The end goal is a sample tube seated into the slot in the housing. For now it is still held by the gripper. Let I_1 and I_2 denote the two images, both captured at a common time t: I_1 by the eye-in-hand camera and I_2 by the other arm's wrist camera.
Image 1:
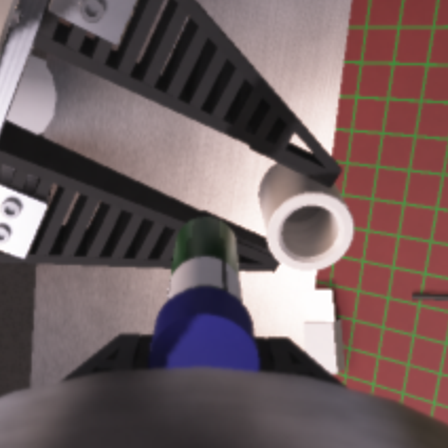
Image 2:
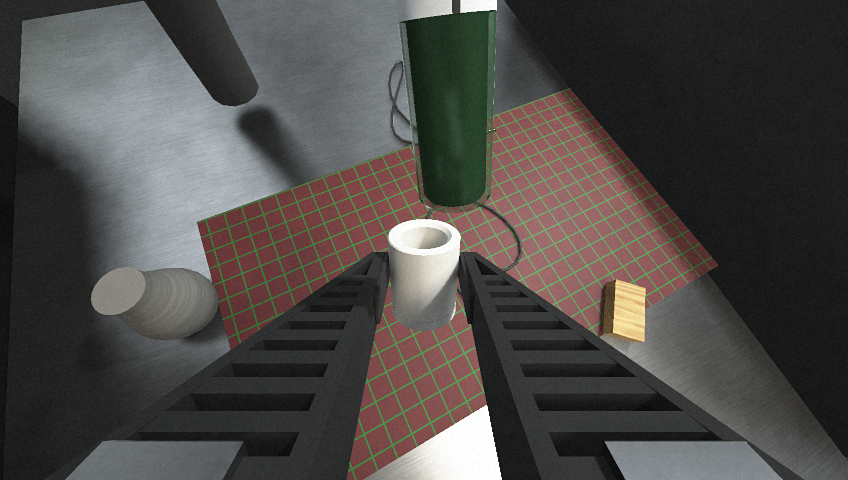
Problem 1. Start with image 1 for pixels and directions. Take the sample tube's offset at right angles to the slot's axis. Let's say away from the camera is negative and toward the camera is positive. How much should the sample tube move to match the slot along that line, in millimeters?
-14.9 mm
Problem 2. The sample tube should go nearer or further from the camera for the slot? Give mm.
Further, 14.9 mm.
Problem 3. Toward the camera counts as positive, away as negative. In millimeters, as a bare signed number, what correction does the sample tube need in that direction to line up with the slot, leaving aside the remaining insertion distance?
-14.9
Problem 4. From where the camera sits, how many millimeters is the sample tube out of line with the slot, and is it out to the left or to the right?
26.5 mm, to the left
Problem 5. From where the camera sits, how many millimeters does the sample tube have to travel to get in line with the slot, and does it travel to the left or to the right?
26.5 mm, to the right
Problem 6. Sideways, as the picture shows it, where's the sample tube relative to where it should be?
Too far left
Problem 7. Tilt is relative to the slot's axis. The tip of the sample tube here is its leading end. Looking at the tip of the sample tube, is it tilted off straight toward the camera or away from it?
Away
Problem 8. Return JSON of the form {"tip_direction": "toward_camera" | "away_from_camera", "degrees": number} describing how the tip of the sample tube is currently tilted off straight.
{"tip_direction": "away_from_camera", "degrees": 7}
